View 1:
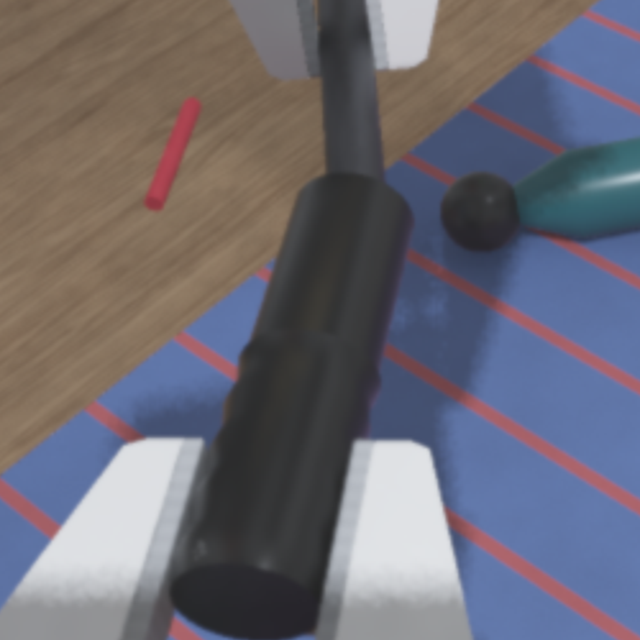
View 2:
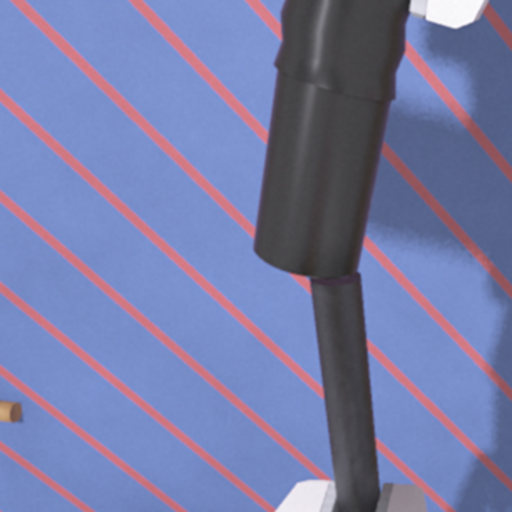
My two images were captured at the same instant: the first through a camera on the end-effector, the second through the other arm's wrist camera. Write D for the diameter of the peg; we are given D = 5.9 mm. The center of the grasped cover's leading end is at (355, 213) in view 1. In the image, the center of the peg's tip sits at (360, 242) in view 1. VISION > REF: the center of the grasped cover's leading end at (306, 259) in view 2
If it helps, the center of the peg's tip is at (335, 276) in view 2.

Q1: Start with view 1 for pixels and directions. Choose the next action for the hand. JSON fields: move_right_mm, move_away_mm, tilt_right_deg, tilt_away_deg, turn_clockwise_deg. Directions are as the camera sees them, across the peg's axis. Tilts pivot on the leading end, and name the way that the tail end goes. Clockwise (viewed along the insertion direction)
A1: {"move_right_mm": 0.3, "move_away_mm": 7.9, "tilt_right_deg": 14, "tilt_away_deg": -5, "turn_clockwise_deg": 0}
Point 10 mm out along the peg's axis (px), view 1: (365, 315)
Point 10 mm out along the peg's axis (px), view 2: (326, 192)
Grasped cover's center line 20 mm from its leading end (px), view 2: (339, 64)
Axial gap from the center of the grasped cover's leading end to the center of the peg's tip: 5.1 mm
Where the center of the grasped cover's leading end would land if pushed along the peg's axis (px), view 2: (312, 303)
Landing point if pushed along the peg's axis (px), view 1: (352, 177)
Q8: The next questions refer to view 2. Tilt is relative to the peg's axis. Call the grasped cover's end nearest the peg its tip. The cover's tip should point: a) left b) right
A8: b
